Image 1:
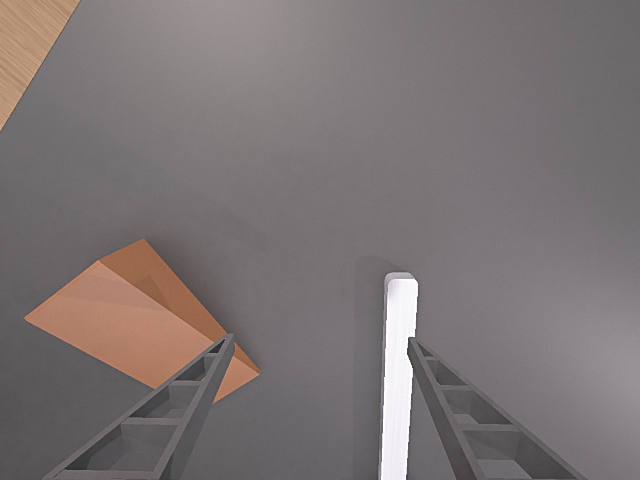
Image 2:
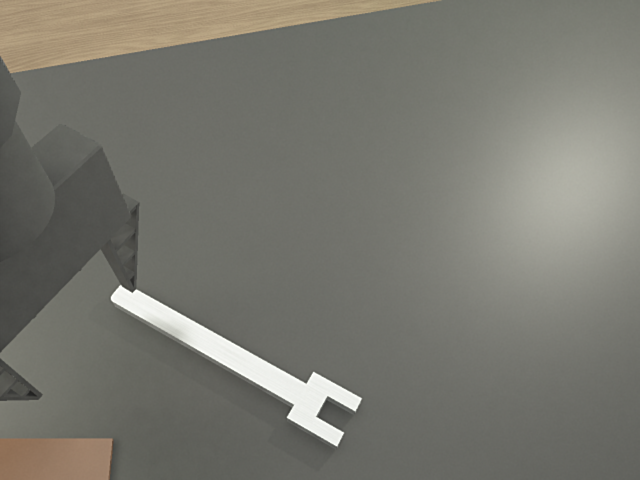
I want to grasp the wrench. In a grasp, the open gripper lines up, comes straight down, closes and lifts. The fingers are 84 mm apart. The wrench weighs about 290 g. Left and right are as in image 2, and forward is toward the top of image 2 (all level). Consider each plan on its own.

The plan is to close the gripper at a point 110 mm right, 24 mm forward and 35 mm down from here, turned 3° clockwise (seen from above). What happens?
It's held firmly, and lifts cleanly.

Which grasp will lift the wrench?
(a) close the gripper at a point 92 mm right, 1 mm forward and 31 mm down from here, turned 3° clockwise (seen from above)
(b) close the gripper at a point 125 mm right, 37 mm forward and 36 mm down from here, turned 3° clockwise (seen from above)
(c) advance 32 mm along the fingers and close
(a)

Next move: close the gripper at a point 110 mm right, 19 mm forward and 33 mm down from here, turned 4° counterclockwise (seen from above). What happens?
It's held firmly, and lifts cleanly.

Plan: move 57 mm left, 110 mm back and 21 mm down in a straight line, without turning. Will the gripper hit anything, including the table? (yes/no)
yes

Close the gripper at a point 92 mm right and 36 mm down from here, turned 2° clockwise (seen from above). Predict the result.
It's held firmly, and lifts cleanly.

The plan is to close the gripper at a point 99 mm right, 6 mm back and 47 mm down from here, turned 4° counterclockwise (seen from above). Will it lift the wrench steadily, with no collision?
No.

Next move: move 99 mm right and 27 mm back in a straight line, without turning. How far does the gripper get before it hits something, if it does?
All the way

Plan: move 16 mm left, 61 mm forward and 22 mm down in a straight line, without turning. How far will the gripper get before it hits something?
All the way

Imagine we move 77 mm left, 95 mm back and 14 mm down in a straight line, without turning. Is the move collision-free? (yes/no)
no

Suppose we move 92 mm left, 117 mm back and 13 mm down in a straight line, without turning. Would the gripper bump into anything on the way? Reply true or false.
true
